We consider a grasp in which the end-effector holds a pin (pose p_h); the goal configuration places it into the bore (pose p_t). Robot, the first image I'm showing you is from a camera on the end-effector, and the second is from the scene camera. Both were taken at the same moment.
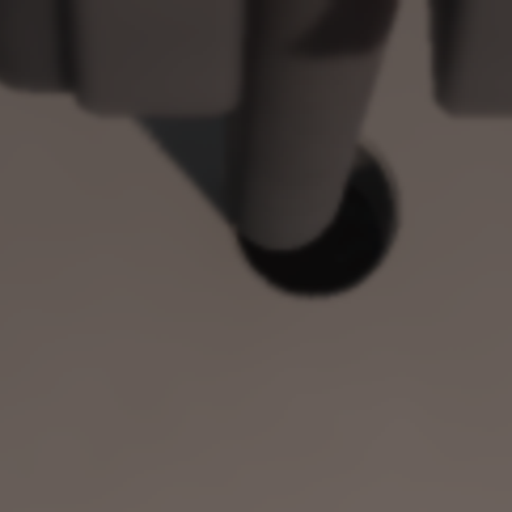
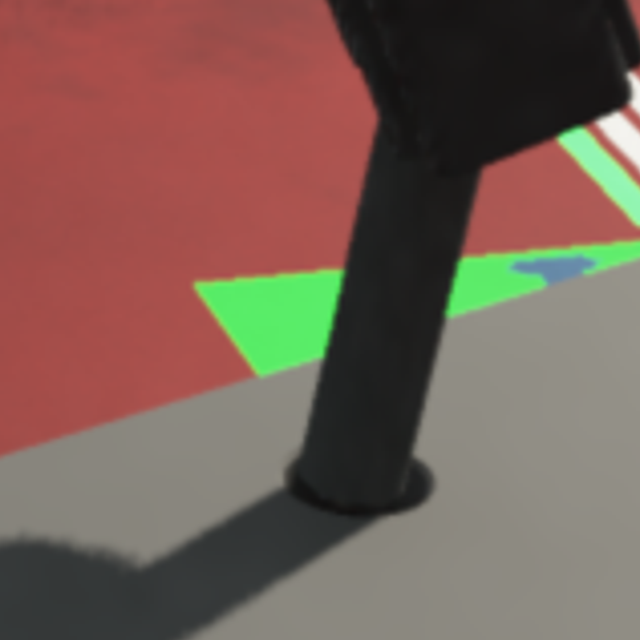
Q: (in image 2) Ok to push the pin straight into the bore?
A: Not yet. Tilt the pin's tail end 6 degrees left, pivoting on its tip. Shift the pin 1.9 mm to the far side. Then slide it straight in.
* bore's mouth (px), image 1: [313, 209]
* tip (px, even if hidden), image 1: [281, 189]
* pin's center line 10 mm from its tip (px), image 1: [294, 113]
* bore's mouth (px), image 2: [356, 477]
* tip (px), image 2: [348, 486]
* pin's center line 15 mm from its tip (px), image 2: [403, 258]
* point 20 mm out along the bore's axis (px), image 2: [390, 170]
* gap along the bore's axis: 0.4 mm
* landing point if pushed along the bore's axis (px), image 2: [348, 492]
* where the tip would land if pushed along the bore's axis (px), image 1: [280, 193]

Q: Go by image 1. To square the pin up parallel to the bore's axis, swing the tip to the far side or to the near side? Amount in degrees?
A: 6 degrees to the near side
